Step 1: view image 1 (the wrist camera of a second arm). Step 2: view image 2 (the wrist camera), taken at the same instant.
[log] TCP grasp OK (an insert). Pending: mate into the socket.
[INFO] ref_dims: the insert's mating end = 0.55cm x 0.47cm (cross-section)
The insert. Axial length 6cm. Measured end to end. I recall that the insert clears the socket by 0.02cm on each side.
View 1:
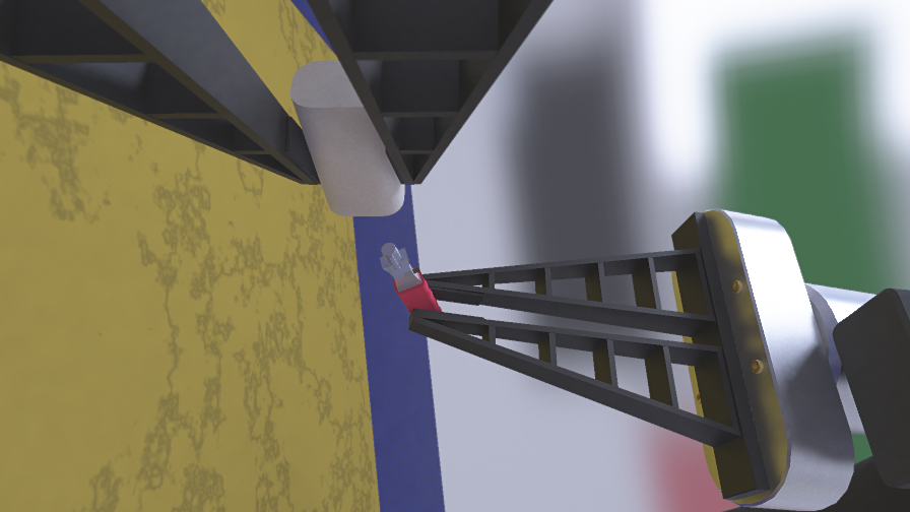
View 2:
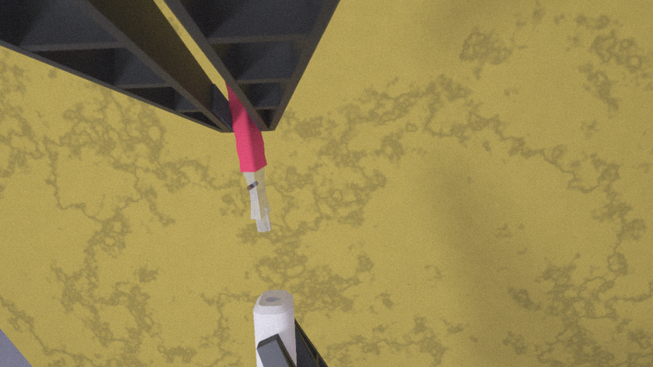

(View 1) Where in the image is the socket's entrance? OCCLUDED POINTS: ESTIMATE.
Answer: (373, 198)
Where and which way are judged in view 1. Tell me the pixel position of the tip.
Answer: (388, 248)
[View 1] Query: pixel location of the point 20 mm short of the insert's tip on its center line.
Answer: (405, 276)
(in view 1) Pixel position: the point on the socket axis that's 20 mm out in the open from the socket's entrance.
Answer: (383, 238)
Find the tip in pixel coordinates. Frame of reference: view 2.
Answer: (263, 229)
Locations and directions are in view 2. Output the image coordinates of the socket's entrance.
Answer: (271, 299)
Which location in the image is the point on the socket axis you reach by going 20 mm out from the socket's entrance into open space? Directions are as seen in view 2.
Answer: (269, 249)
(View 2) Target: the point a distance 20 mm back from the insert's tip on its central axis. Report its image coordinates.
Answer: (255, 179)
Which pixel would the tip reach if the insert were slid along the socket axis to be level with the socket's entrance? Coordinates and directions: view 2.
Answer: (268, 299)
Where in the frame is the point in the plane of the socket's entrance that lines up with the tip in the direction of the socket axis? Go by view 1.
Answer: (375, 194)
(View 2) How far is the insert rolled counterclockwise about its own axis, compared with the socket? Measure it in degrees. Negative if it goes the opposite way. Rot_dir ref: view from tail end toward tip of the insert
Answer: -20
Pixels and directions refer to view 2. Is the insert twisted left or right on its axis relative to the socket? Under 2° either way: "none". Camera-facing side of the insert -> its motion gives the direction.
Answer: left
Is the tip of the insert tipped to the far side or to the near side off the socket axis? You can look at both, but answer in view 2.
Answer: far side
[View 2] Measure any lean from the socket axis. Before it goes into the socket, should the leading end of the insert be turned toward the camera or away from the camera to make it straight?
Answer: toward
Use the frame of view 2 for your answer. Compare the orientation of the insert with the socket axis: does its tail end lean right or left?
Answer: left
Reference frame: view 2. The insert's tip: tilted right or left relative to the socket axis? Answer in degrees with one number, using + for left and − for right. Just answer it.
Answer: -5
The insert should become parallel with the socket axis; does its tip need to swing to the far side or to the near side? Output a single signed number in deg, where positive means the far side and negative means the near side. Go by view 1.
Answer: 1
